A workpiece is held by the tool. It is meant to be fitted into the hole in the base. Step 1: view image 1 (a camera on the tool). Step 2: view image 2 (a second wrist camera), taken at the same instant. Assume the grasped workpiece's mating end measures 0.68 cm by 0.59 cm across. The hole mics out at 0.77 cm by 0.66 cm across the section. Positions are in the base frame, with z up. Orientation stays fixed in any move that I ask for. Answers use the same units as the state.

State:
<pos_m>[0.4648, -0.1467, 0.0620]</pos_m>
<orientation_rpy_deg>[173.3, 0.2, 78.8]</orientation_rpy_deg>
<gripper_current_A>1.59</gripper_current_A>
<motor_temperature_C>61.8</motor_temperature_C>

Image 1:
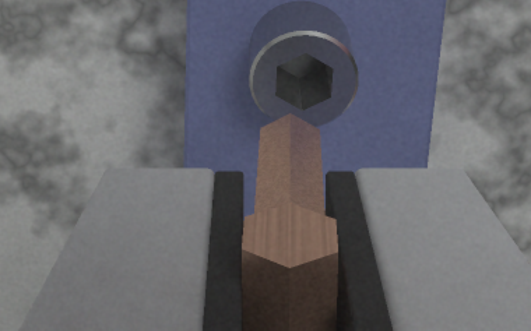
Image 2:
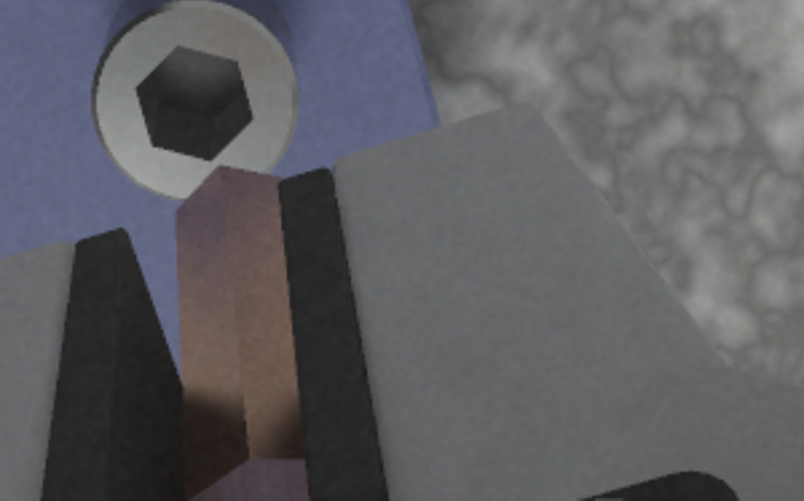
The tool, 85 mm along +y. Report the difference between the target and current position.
[0.0000, 0.0850, 0.0000]
